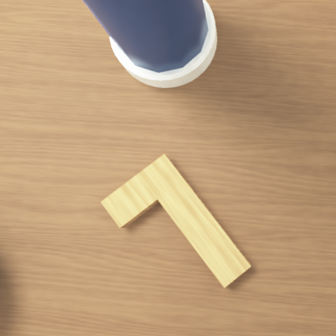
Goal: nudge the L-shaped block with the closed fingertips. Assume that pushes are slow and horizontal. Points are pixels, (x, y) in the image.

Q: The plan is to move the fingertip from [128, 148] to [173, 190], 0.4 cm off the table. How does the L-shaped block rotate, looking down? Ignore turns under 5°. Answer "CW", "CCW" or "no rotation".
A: CW
